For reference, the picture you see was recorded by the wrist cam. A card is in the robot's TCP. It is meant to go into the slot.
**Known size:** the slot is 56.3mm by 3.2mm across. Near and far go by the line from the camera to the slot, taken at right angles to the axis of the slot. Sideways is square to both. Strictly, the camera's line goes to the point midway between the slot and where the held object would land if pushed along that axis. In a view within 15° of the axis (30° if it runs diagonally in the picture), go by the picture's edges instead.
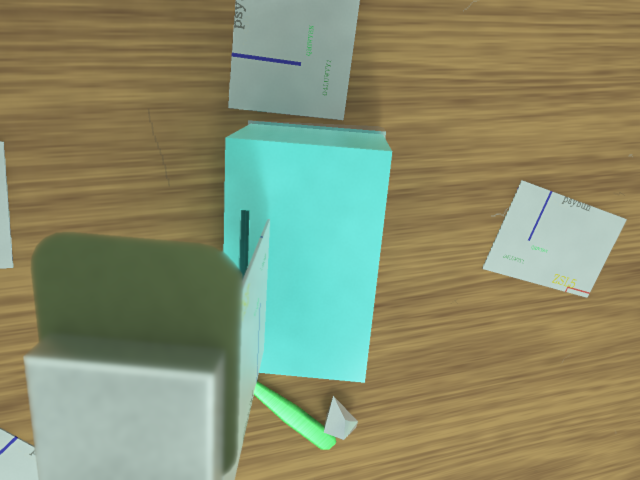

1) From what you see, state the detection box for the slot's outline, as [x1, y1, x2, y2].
[237, 210, 249, 344]
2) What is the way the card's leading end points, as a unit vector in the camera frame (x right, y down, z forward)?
[0.01, -0.30, 0.95]
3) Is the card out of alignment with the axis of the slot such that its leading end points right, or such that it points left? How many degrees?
Left, 1.8 degrees
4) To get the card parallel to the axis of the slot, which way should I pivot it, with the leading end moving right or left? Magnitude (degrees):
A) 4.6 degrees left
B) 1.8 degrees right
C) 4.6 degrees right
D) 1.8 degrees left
B
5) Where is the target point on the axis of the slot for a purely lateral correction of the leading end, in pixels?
(241, 284)
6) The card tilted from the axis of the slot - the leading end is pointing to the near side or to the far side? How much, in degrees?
Far side, 1.4 degrees
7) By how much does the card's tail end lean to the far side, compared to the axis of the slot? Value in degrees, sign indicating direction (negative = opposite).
-1.4
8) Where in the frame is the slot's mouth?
(243, 280)
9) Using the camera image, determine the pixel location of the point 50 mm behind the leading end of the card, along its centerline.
(246, 354)
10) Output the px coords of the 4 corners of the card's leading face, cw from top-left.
(267, 222), (269, 222), (264, 346), (261, 346)
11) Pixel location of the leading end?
(265, 286)
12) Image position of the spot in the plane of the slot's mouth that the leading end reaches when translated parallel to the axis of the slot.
(267, 282)
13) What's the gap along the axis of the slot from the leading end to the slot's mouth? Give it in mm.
3.8 mm
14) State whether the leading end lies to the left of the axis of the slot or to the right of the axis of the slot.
Right
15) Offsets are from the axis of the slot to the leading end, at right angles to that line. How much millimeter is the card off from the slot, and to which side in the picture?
9.0 mm to the right
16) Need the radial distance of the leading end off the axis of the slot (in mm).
9.5 mm
